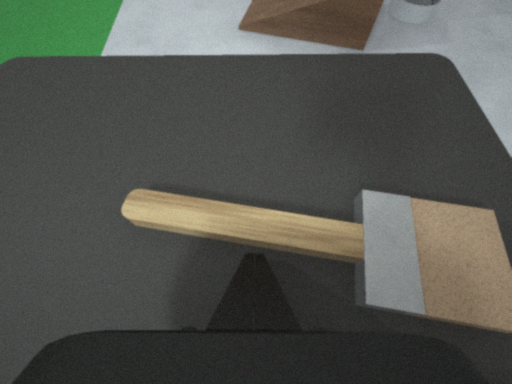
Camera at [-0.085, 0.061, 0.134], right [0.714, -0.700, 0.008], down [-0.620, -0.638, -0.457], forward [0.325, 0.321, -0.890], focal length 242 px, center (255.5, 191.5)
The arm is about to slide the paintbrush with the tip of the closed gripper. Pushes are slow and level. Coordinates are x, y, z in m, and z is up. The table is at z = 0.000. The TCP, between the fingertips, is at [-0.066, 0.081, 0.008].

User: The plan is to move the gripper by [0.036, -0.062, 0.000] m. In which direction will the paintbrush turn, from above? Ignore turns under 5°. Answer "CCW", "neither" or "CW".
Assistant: CCW

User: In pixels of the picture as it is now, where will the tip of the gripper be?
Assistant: [398, 296]

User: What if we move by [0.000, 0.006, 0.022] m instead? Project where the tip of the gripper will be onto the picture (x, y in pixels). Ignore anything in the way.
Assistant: [244, 235]

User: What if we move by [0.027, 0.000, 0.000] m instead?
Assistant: [289, 222]

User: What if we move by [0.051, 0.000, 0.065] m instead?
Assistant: [360, 110]

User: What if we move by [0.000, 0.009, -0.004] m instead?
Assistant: [242, 246]

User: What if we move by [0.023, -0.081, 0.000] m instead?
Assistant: [420, 353]
